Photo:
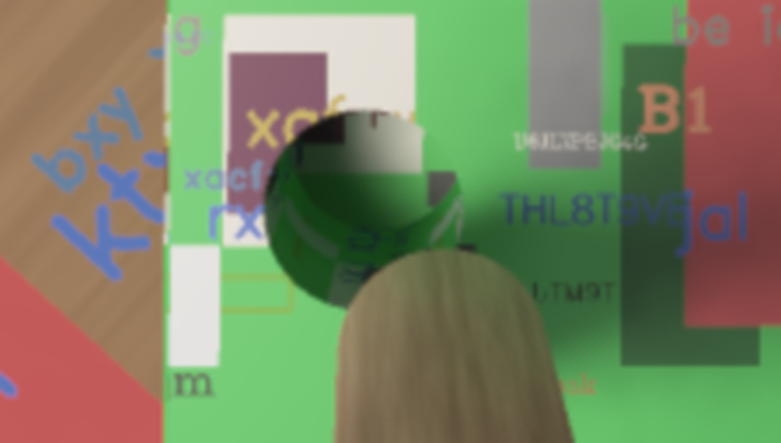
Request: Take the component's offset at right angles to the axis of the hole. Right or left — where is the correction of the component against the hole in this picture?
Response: Left
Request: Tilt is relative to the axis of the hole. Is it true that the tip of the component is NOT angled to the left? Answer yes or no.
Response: no
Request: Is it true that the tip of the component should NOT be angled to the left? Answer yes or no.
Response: yes
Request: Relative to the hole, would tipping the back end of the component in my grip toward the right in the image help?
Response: No
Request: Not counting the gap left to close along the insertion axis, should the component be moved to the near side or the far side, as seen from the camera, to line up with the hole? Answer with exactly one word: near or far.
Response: near
